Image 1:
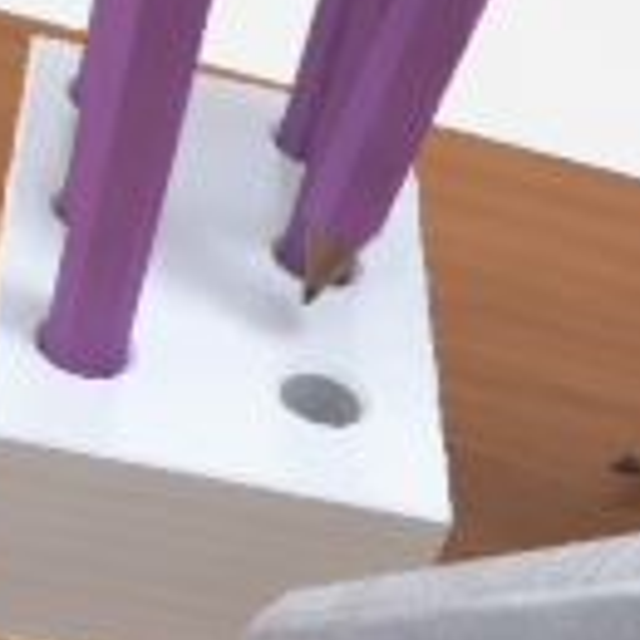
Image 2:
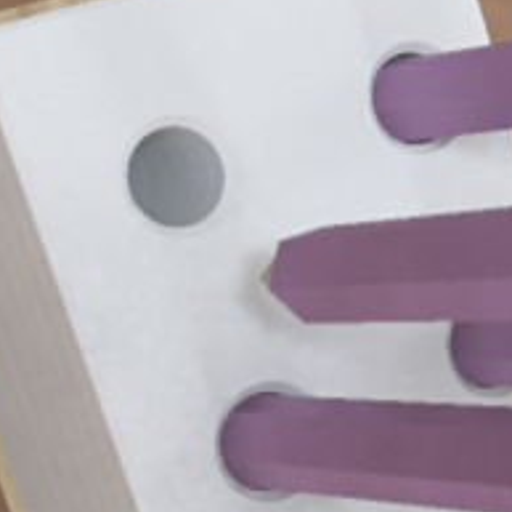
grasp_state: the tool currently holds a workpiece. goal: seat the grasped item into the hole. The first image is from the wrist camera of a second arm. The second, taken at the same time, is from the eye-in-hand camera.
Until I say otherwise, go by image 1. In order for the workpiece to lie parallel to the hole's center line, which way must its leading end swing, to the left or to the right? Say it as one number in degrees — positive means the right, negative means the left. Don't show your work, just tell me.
5.4

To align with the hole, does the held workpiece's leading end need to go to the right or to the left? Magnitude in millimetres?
6 mm right

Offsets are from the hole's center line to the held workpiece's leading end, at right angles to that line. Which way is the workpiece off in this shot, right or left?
It's off to the left.

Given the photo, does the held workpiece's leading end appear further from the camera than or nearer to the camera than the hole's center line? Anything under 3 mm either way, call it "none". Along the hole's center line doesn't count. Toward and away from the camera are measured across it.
Further

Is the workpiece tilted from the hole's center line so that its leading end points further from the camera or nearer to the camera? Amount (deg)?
1.2° further
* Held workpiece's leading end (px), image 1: [305, 302]
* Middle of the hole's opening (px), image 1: [322, 393]
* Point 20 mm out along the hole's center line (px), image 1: [366, 263]
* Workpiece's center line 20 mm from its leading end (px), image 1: [361, 176]
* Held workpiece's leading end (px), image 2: [264, 277]
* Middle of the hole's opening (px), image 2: [181, 176]
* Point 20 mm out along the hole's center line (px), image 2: [271, 166]
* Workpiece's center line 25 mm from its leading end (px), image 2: [363, 271]
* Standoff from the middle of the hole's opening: 4 mm
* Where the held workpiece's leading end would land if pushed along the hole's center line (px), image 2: [245, 278]
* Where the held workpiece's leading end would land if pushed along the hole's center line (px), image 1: [297, 330]
